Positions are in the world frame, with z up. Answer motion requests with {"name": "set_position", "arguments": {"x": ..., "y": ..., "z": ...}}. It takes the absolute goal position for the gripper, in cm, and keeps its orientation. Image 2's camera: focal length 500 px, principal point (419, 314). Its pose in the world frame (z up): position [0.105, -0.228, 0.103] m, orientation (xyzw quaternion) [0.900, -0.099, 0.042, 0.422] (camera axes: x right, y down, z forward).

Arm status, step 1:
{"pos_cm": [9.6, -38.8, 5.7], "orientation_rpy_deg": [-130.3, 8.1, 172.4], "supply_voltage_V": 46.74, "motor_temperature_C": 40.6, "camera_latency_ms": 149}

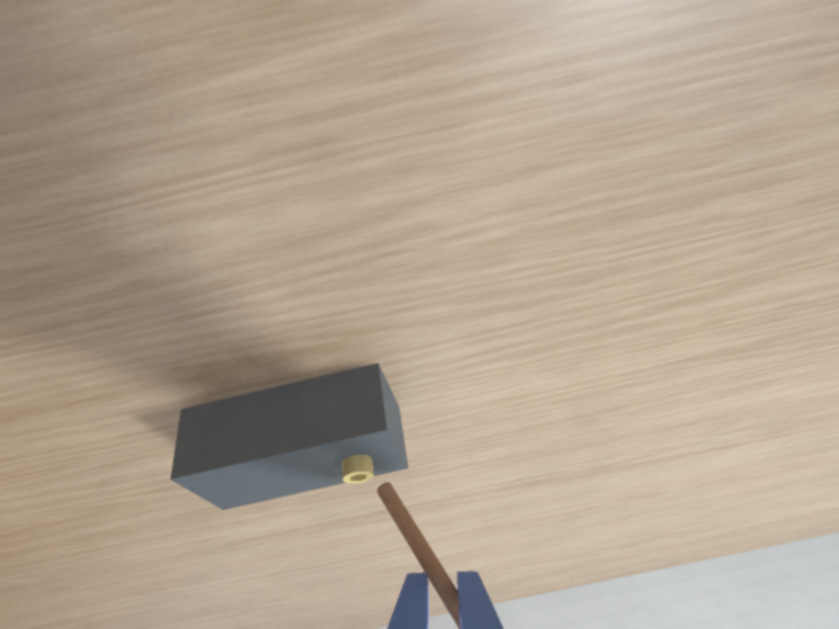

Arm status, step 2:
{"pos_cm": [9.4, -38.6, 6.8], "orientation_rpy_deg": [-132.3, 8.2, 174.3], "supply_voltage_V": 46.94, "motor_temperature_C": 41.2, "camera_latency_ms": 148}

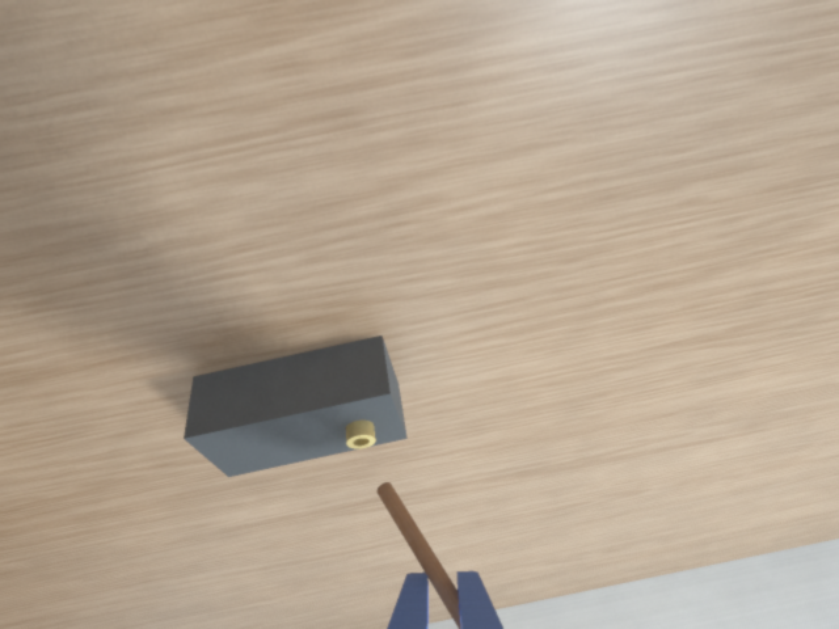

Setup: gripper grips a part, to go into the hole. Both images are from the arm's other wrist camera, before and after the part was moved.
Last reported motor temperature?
41.2 C
